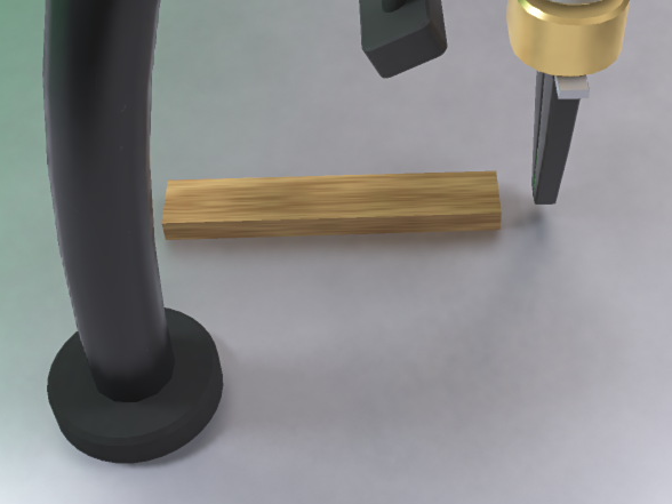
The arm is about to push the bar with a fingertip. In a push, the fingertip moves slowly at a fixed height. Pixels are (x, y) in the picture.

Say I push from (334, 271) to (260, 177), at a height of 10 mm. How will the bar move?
It slides, and turns clockwise by about 25° (seen from above).
